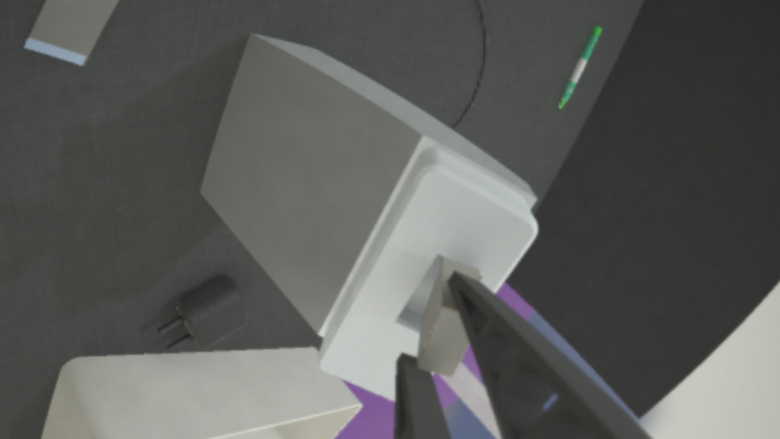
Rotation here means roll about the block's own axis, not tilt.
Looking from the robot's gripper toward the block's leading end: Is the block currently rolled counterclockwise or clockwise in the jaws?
Counterclockwise
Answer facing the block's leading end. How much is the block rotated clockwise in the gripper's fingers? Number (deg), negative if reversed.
12.7
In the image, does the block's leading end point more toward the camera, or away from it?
Away
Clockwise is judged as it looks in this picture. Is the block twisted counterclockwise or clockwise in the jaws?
Counterclockwise
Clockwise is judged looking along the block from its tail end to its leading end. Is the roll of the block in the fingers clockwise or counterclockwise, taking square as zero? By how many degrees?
Counterclockwise, 12.7°
